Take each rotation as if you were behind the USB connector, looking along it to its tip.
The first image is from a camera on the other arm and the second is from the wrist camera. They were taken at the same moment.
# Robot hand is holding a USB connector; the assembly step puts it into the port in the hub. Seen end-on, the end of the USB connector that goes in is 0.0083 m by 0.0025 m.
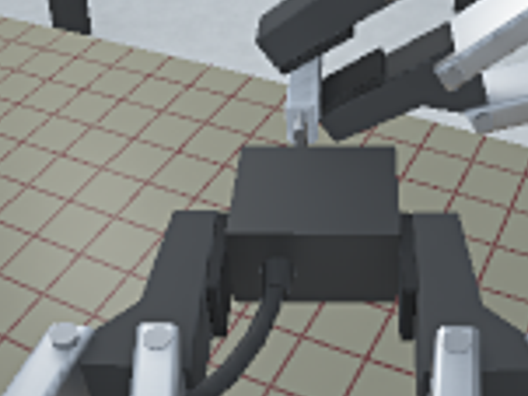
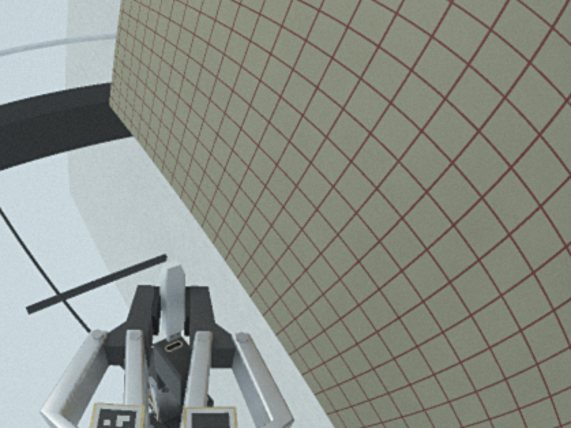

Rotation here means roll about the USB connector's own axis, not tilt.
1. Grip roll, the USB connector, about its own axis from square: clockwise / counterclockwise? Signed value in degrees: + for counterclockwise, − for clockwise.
31
